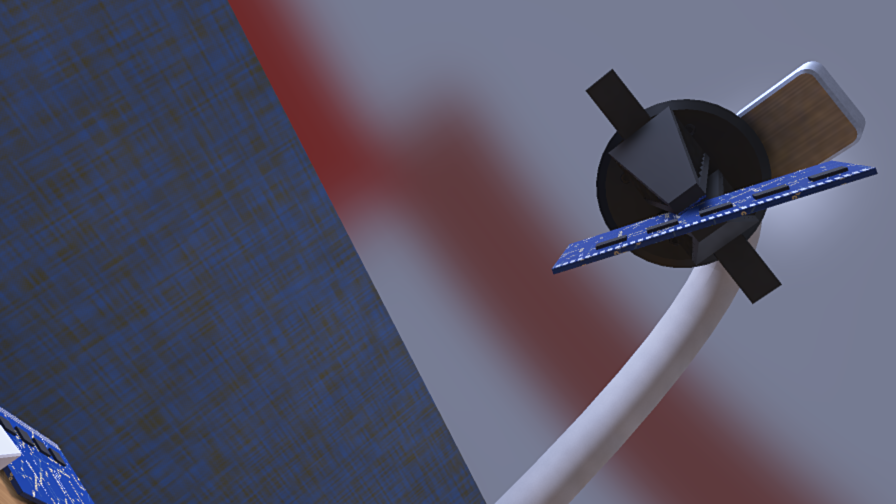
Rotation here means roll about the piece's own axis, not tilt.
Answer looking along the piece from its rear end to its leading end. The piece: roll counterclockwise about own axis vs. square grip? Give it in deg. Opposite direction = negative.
19
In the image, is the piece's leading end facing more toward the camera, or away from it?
toward
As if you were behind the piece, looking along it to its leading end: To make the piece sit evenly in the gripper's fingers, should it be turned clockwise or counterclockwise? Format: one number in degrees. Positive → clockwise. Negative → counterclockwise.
19
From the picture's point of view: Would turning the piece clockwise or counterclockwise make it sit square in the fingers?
counterclockwise
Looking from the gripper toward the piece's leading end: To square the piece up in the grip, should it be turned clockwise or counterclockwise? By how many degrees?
clockwise, 19°
